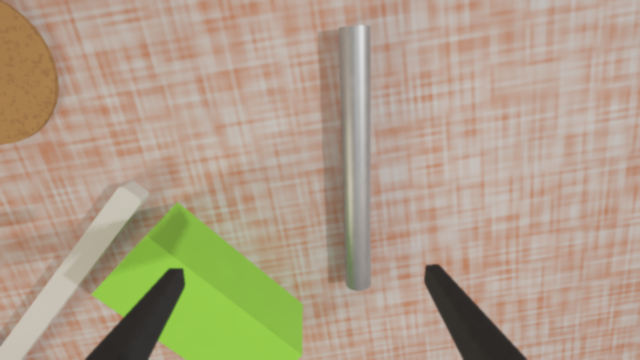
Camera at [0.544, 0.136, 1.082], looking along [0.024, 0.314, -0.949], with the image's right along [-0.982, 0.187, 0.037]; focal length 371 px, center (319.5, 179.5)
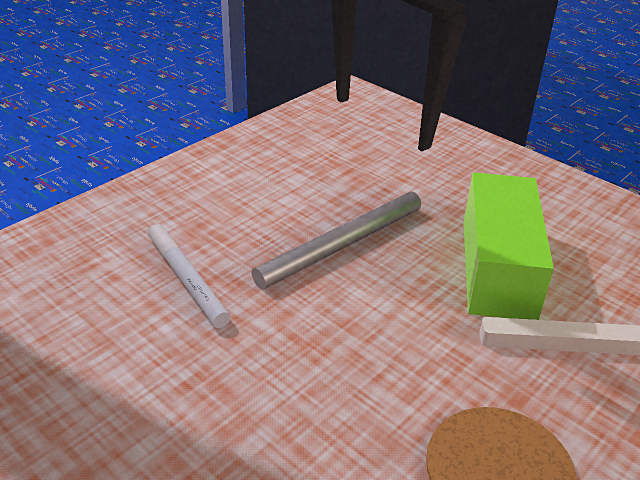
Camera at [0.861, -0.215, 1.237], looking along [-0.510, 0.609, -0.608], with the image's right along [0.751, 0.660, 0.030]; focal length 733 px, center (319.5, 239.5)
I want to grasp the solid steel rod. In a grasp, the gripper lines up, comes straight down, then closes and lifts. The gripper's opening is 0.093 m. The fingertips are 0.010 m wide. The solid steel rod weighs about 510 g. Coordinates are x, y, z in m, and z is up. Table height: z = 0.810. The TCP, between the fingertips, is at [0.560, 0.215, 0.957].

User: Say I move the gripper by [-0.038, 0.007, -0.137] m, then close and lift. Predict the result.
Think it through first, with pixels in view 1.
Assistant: Open fingertips: [294, 171] and [419, 171]
Their height above the table: 0.009 m
Way in: clear.
The fingers overlap it by 0.011 m from their tips.
Width at the pads: 0.020 m
Once gripped, the pads press on it head-on.
Weight: about 510 g
Center of mass: [356, 169], 0.002 m horizontally from the middle of where it's gripped
The pads can hold that.
Answer: It's held firmly, and lifts cleanly.
